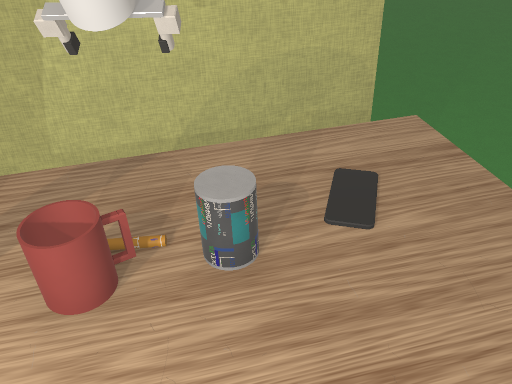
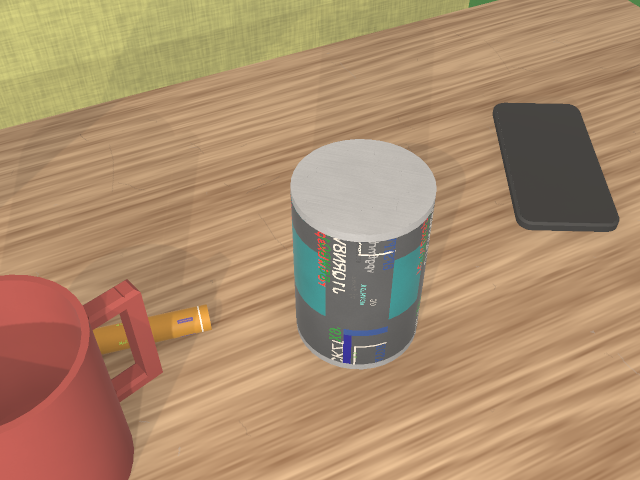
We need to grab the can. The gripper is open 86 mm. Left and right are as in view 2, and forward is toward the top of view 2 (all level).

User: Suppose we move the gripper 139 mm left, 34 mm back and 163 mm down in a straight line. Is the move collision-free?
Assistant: Yes
